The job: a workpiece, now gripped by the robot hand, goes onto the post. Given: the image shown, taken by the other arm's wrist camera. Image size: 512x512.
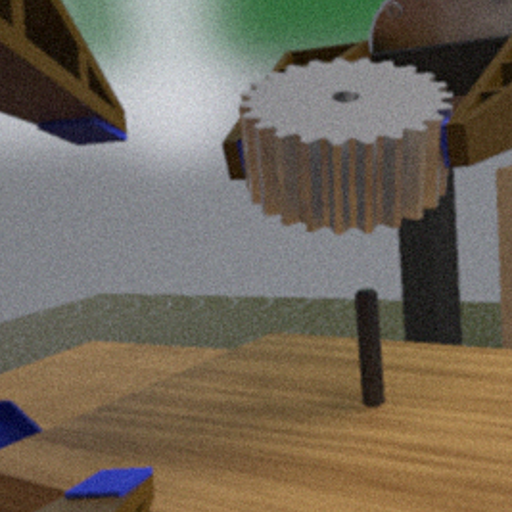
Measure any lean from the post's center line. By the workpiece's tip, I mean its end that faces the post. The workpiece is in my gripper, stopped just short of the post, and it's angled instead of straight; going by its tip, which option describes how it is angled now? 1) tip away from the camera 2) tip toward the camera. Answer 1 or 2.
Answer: 1
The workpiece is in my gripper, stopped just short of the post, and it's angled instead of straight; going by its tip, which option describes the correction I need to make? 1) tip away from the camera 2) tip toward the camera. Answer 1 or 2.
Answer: 2
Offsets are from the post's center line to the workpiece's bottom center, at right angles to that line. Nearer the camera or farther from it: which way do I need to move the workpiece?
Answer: Farther from it.
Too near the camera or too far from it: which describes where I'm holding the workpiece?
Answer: Too near the camera.
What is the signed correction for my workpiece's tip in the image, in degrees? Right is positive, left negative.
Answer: 3.1°
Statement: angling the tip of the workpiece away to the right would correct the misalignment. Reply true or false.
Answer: true
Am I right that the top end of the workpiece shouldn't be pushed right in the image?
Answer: Yes
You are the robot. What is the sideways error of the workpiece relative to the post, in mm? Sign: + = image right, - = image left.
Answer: -2.7 mm
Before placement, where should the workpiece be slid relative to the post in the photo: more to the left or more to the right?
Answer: It should be slid more to the right.
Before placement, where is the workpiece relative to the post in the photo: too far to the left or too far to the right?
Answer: It's too far to the left.
